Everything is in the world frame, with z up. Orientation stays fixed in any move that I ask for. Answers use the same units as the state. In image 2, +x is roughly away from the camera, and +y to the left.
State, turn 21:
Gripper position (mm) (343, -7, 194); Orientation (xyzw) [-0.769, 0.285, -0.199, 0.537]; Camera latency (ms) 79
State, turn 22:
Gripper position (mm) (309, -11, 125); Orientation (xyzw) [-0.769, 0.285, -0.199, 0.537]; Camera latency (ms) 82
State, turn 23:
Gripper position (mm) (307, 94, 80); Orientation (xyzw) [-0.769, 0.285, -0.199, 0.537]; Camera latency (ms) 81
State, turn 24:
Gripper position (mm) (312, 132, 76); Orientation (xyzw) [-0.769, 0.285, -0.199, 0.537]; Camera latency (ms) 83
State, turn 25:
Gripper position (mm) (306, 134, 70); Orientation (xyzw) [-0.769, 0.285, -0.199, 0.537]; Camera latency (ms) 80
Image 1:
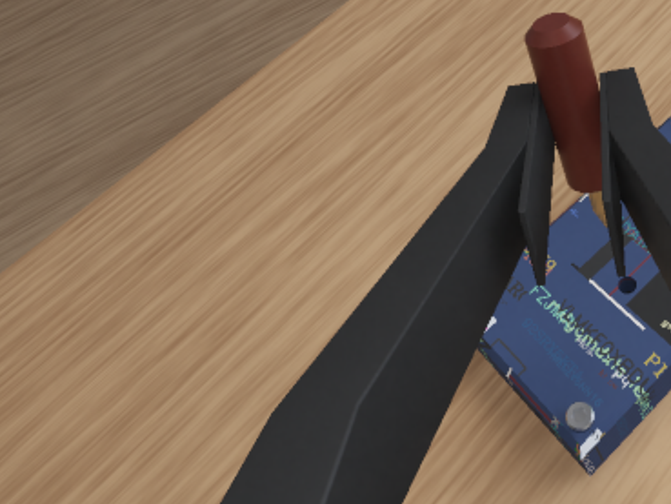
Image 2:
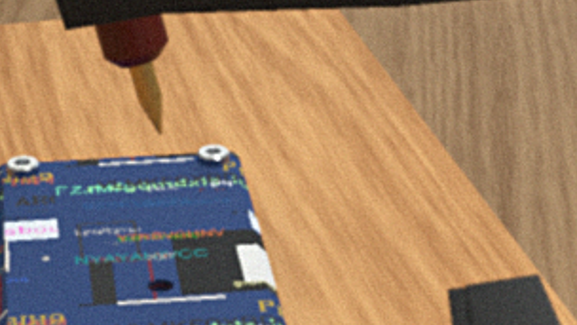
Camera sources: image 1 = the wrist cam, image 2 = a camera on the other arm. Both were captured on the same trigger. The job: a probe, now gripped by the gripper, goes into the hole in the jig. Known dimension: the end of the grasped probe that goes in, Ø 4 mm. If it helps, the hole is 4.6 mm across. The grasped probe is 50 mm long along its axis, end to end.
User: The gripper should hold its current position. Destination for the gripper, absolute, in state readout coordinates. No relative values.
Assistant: (306, 134, 70)
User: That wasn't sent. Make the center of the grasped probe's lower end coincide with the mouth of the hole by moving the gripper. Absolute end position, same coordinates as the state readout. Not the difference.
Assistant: (308, 135, 41)
